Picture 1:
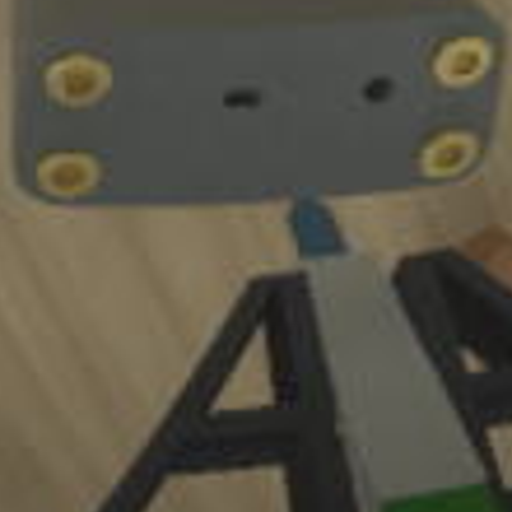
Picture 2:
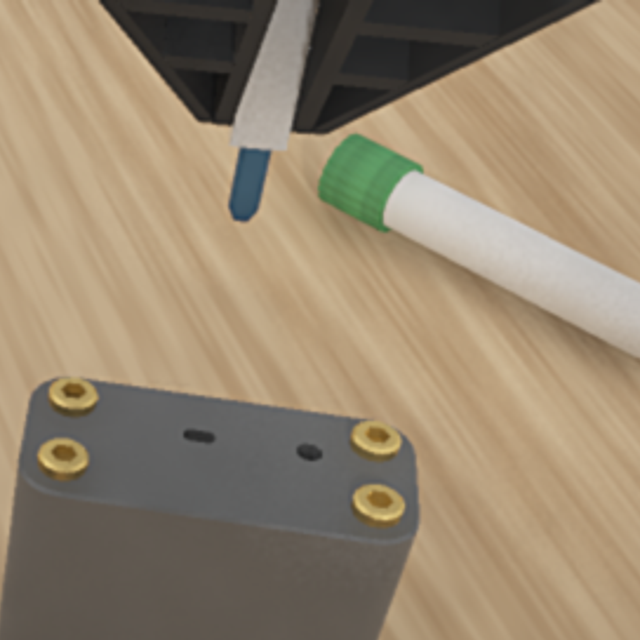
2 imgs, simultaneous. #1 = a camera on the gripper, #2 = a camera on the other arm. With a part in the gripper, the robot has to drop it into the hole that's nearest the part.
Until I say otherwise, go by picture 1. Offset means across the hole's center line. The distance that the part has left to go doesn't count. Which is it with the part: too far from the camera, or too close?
Too close to the camera, 4.1 mm.
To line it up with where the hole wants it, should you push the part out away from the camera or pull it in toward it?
Push out
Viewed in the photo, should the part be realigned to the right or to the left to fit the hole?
Left
